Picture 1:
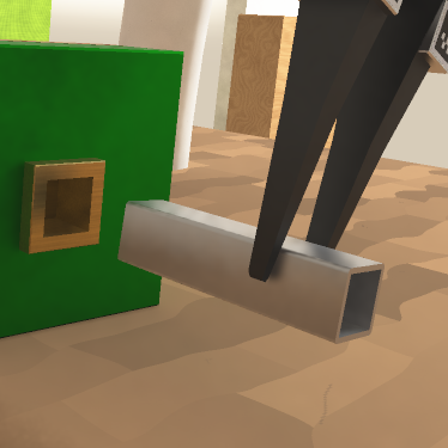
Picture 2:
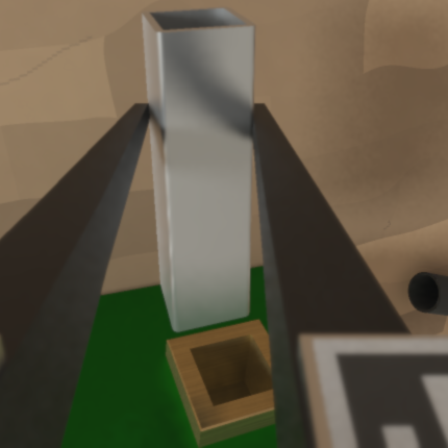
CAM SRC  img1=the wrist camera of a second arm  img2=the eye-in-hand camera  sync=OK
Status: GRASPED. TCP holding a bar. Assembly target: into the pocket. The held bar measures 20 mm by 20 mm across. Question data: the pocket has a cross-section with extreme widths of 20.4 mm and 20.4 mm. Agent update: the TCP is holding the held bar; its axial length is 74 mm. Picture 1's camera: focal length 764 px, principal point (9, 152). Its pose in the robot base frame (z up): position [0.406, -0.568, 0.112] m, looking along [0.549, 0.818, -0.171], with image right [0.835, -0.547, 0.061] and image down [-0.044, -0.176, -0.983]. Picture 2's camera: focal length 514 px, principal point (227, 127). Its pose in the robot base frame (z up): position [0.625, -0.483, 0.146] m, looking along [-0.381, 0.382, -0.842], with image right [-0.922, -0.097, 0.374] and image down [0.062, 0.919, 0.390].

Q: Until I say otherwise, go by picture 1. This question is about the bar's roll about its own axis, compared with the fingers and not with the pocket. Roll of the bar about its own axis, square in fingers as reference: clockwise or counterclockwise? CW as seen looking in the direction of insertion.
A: counterclockwise

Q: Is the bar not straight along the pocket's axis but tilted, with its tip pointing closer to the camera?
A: yes

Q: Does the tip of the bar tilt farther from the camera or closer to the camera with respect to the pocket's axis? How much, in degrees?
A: 6° closer

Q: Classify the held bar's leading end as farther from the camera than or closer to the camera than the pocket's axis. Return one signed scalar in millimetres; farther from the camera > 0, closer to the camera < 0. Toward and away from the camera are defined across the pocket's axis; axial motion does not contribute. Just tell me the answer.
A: +11.0

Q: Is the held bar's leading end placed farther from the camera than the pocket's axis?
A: yes

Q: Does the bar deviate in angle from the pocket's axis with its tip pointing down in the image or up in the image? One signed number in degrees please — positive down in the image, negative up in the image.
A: +2

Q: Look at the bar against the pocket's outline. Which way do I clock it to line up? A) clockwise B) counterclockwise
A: B

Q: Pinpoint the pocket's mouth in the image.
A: (68, 206)

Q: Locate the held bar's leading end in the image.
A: (142, 229)

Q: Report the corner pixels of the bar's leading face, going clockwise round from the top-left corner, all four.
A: (126, 200), (165, 200), (156, 256), (117, 260)

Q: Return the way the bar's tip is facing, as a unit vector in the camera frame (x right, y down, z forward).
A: [-0.63, -0.18, 0.76]

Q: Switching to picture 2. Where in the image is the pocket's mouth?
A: (233, 367)

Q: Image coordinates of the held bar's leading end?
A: (203, 296)

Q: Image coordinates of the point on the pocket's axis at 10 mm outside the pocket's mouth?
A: (237, 341)

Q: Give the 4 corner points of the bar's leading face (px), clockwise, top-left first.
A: (159, 279), (228, 266), (250, 315), (173, 333)

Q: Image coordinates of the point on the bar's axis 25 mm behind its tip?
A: (201, 218)

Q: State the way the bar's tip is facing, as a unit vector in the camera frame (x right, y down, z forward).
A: [0.00, 0.91, 0.41]

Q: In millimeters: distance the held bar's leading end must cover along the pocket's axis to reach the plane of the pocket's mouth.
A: 26.3 mm

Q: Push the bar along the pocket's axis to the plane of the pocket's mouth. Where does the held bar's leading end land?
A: (195, 369)

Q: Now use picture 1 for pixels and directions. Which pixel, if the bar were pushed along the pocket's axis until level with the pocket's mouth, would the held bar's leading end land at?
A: (91, 210)

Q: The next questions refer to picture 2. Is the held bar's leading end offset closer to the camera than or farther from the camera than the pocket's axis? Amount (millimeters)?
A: 2.5 mm closer

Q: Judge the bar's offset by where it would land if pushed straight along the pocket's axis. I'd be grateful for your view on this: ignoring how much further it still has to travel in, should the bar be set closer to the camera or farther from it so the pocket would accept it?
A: farther

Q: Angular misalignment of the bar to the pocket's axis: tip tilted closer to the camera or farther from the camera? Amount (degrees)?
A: 2° farther

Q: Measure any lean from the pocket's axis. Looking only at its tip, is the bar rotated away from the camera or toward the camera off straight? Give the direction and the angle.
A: Away from the camera, 2°
